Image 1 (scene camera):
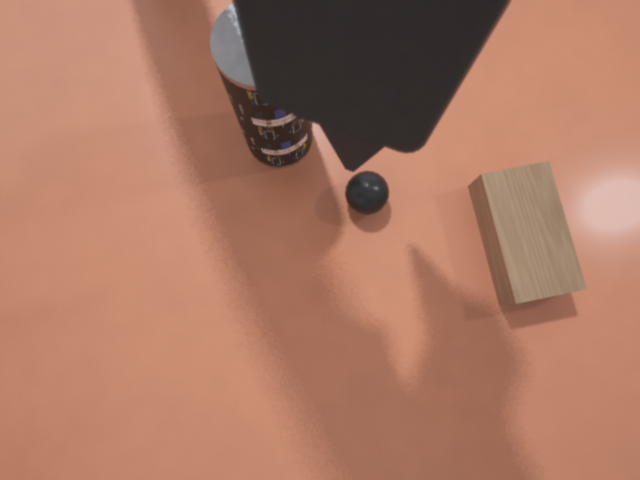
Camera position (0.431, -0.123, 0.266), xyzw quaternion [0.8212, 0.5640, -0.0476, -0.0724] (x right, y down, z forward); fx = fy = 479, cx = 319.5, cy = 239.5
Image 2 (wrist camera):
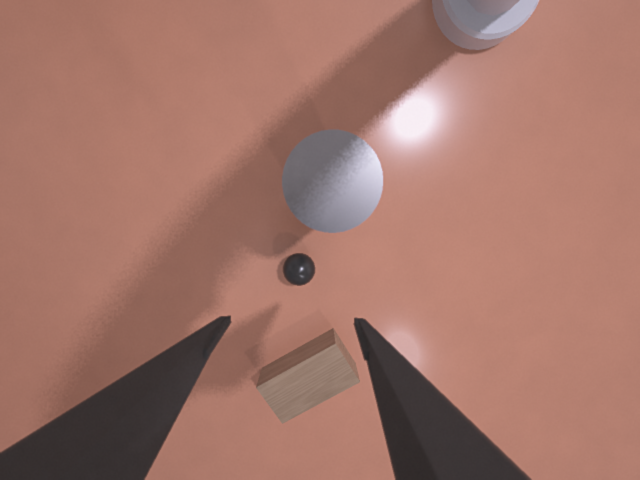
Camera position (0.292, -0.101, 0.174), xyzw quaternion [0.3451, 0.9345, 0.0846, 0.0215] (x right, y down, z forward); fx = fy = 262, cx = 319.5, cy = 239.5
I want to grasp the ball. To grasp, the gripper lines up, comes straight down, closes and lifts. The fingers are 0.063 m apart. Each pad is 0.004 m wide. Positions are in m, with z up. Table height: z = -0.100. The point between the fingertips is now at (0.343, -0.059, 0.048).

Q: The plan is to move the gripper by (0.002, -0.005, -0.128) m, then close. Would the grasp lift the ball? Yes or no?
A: No
